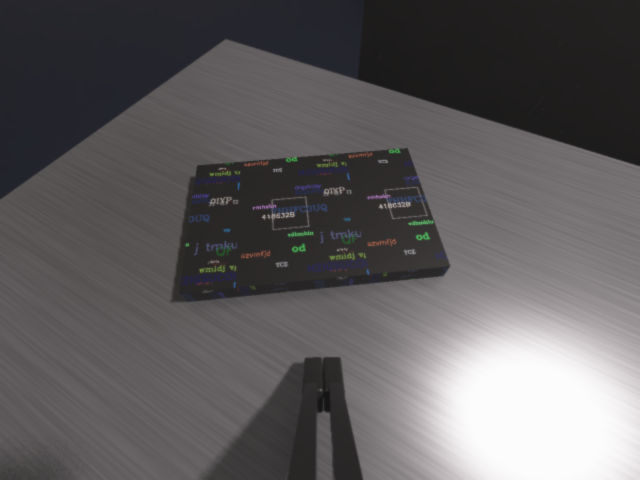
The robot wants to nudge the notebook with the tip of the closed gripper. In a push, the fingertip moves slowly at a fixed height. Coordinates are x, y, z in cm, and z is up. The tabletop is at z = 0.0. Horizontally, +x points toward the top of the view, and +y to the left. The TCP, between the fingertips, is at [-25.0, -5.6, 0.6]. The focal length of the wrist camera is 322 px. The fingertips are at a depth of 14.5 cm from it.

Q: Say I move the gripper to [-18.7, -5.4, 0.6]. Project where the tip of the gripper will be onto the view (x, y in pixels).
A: [317, 246]

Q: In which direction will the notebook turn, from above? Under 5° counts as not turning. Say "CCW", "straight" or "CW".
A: straight

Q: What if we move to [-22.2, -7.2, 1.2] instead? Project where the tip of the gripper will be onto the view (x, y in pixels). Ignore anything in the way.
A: [355, 301]
